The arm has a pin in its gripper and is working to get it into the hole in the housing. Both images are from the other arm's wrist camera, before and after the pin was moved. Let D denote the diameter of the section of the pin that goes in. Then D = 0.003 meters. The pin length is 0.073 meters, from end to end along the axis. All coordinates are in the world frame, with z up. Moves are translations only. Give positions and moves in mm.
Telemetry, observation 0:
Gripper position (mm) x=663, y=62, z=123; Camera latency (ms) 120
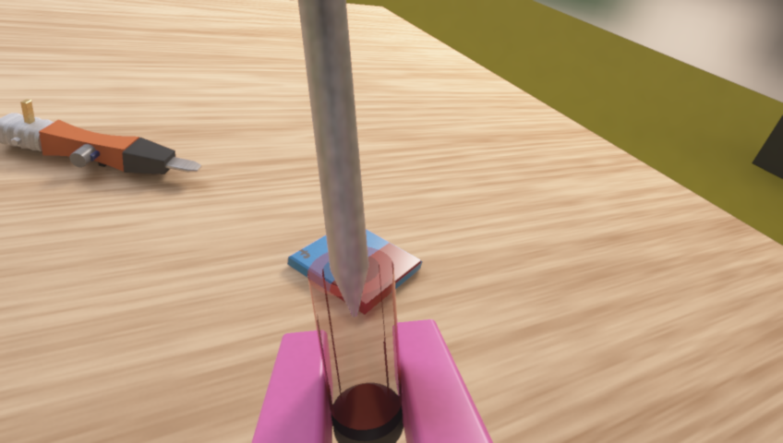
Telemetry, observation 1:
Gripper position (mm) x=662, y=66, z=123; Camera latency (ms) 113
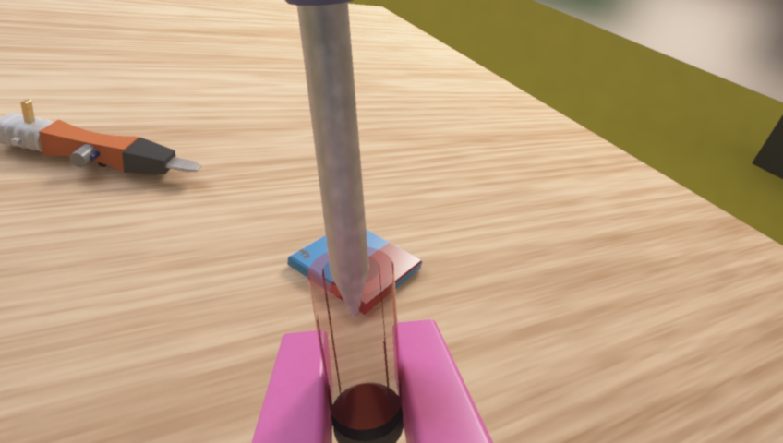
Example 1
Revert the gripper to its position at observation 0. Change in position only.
x=1, y=-4, z=0

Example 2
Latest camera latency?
113 ms

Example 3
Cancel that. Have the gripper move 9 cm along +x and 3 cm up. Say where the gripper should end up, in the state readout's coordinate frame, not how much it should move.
x=752, y=66, z=153
